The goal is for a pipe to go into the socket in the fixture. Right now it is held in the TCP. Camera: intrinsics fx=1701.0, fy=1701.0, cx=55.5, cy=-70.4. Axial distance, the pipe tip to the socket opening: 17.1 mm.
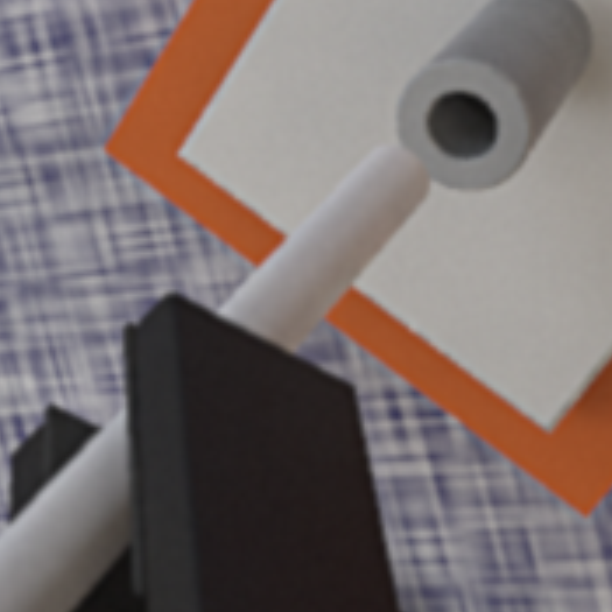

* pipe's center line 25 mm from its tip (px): (289, 295)
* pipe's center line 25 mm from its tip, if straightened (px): (321, 263)
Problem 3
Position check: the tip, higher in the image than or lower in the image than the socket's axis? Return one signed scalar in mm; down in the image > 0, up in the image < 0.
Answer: +0.8
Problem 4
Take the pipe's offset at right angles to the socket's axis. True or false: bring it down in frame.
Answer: False
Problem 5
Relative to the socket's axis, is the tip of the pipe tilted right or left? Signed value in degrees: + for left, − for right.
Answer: -7
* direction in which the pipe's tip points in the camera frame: [0.54, -0.31, 0.78]
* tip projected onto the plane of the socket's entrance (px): (437, 129)
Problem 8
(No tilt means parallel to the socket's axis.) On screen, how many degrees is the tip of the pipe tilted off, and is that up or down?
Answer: 9°, up
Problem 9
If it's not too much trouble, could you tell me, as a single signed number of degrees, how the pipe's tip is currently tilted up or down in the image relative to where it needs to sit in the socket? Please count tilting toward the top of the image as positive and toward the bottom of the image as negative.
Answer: +9°
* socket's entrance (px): (462, 126)
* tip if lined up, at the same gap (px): (422, 173)
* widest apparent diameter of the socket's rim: 74 px
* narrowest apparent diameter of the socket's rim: 66 px
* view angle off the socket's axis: 21°
